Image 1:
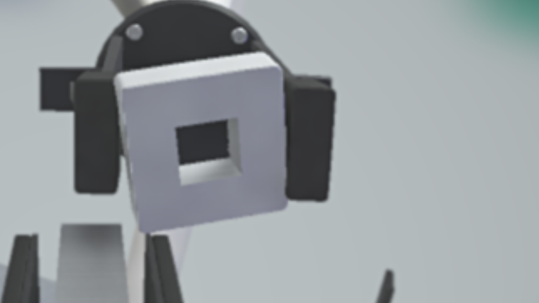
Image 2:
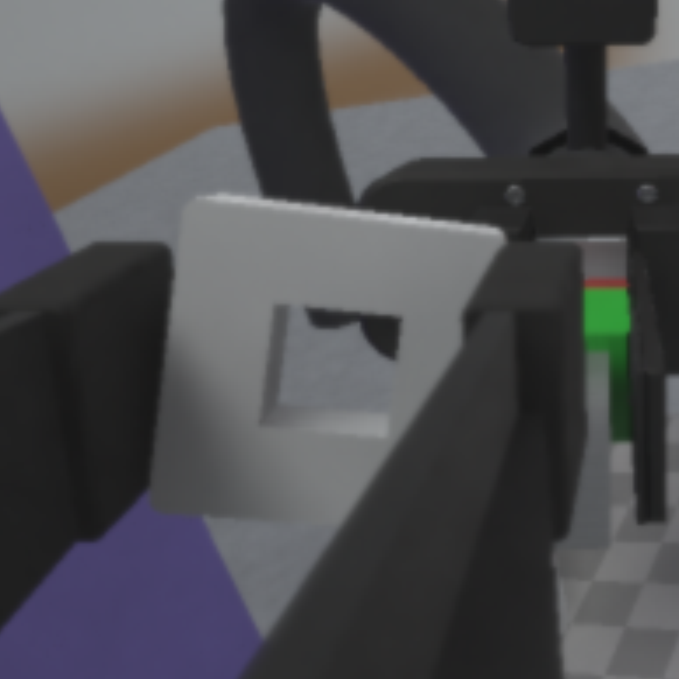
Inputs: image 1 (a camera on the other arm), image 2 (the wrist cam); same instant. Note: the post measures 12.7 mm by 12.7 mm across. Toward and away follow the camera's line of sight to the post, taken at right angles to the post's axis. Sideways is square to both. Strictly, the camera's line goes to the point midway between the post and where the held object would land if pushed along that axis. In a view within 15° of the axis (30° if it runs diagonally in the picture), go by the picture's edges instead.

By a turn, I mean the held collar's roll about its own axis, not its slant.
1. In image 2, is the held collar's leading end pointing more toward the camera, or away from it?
away
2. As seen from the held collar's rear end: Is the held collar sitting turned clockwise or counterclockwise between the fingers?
clockwise
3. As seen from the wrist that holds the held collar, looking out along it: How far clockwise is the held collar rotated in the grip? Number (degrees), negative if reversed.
8
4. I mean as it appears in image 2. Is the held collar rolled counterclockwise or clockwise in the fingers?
clockwise
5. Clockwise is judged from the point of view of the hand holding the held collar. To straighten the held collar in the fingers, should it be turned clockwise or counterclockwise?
counterclockwise
